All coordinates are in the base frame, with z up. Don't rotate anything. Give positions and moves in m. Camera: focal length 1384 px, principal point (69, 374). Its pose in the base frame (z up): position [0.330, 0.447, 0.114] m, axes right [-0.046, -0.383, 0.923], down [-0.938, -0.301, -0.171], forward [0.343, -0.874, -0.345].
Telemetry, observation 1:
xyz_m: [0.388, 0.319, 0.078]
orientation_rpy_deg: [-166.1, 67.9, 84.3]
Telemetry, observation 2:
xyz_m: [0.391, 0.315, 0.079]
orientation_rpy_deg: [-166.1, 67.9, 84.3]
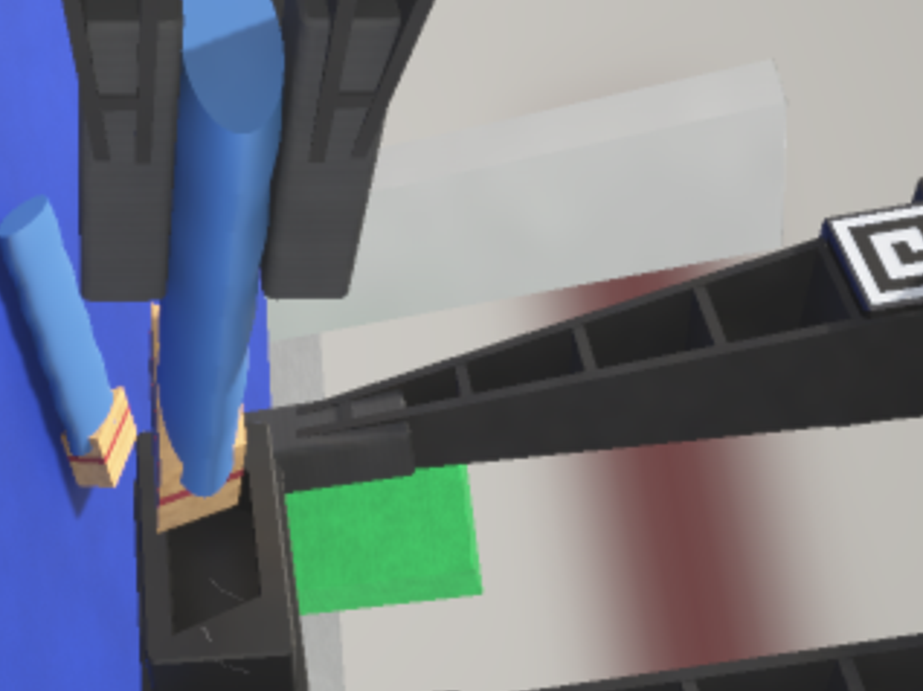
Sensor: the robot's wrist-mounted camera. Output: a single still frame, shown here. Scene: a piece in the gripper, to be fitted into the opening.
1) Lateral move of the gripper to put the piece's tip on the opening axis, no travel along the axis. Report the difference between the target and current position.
[-0.007, 0.002, 0.002]
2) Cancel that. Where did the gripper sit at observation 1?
[0.388, 0.319, 0.078]
